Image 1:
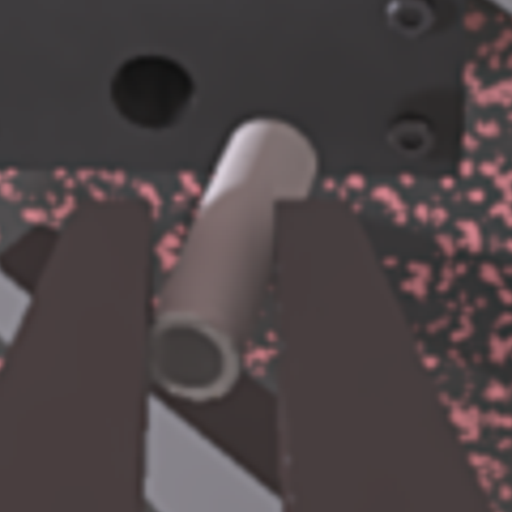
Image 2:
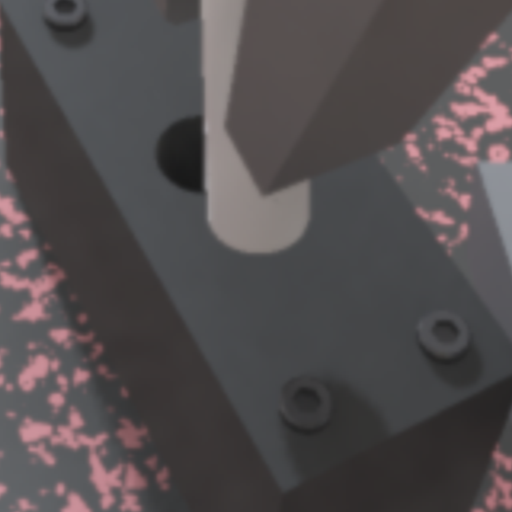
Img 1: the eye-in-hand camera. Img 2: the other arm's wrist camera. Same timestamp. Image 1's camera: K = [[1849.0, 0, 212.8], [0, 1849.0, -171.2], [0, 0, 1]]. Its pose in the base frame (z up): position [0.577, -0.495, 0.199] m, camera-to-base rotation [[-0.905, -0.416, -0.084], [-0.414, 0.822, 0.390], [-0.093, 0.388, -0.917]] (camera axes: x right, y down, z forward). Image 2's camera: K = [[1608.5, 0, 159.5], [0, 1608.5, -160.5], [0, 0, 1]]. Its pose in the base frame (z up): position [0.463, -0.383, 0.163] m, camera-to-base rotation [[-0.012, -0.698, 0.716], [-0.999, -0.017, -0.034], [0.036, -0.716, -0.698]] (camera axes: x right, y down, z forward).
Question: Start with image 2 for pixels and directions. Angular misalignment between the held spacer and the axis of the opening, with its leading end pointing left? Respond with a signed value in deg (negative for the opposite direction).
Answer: -5

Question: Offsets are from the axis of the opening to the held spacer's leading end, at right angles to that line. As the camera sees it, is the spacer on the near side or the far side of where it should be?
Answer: the near side

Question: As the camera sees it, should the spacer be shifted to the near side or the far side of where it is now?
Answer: the far side

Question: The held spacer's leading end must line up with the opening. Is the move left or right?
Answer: left

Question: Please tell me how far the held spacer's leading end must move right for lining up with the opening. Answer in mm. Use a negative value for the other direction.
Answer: -5.8

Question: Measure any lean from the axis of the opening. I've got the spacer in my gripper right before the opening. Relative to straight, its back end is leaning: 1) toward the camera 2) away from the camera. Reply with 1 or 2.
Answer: 2
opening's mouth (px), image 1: (153, 92)
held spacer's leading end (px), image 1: (272, 159)
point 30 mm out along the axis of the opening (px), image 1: (112, 263)
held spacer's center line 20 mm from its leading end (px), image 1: (222, 277)
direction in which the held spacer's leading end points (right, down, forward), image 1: [0.26, -0.38, 0.89]
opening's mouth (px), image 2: (201, 154)
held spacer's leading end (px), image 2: (258, 213)
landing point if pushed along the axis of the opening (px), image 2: (250, 268)
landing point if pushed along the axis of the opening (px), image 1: (278, 110)
